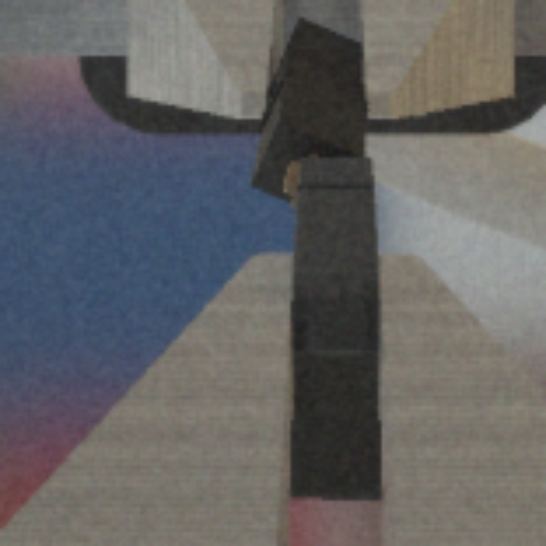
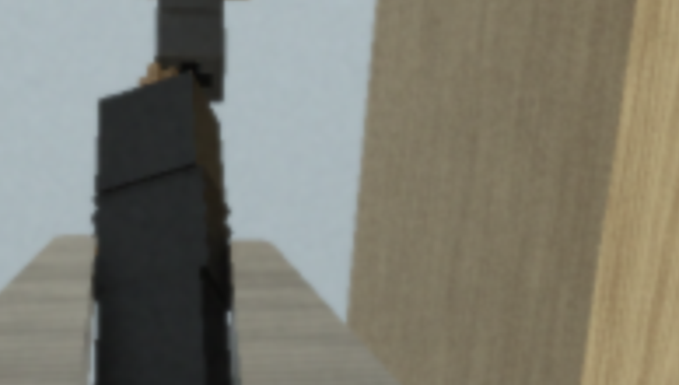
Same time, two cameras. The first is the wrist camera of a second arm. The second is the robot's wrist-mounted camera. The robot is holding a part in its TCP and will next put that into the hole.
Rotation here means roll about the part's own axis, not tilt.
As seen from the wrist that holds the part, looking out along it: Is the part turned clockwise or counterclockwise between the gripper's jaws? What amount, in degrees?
counterclockwise, 23°

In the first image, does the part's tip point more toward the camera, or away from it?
toward
